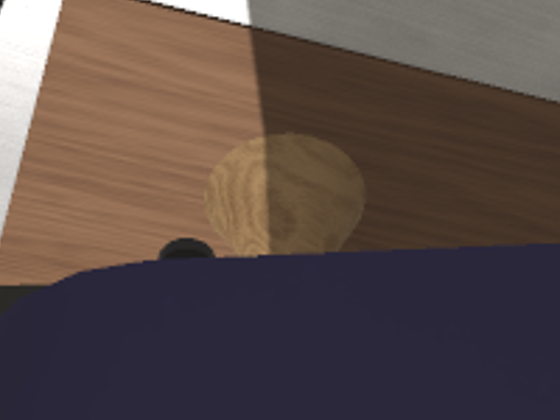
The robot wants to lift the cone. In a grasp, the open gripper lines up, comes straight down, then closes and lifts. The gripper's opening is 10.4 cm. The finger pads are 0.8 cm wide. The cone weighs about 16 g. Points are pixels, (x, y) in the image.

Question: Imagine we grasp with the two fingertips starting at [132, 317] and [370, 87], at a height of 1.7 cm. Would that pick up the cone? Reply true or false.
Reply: false
